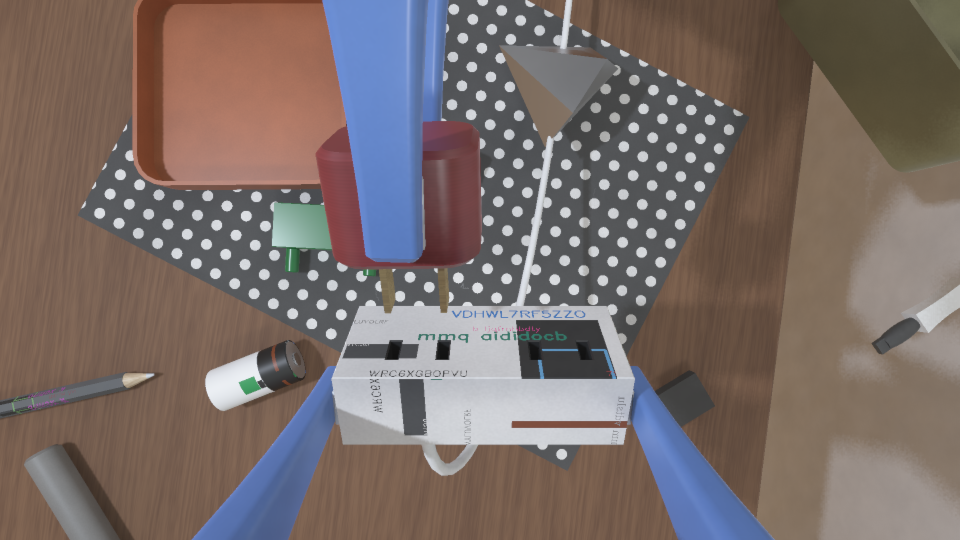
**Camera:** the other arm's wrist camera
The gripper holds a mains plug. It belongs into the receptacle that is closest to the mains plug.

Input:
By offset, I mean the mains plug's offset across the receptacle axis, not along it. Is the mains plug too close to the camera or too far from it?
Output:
Too close
